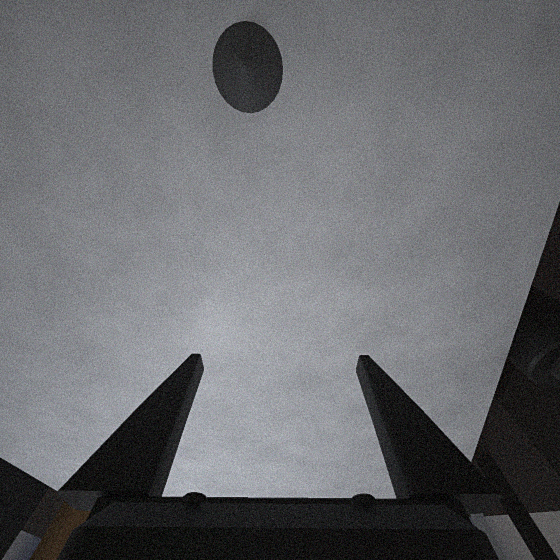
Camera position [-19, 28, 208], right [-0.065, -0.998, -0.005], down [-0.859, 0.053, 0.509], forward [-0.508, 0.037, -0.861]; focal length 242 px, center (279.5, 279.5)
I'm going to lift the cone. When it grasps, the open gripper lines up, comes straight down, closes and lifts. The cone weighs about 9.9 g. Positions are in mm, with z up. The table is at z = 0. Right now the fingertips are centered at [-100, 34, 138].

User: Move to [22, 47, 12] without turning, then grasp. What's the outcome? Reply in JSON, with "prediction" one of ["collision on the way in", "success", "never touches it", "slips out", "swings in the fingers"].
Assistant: {"prediction": "slips out"}
